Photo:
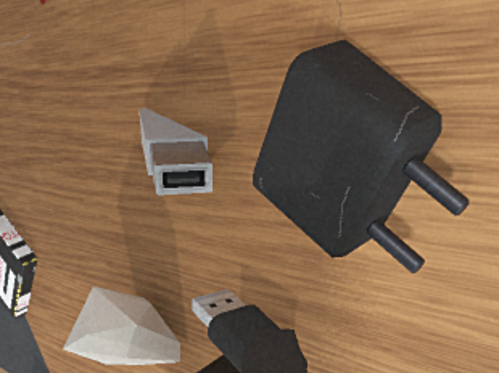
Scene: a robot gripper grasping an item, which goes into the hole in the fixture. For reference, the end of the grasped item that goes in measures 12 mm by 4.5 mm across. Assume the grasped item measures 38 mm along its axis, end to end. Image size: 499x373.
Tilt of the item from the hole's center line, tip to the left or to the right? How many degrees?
Left, 20.9°
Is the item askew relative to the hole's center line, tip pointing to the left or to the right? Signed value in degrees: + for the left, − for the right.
20.9
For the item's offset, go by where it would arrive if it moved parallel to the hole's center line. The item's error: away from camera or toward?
Away from the camera.
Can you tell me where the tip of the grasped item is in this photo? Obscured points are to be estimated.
(210, 299)
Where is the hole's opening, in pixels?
(184, 179)
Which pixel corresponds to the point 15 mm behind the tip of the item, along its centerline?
(238, 327)
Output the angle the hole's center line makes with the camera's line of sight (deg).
28.2°
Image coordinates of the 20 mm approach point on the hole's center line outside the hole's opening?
(194, 213)
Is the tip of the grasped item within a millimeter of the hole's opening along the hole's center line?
No
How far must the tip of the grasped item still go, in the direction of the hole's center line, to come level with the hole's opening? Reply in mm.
30.0 mm
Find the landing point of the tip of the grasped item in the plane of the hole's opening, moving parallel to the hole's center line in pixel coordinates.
(194, 242)
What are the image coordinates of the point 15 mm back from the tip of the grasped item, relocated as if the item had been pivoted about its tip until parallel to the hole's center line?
(219, 333)
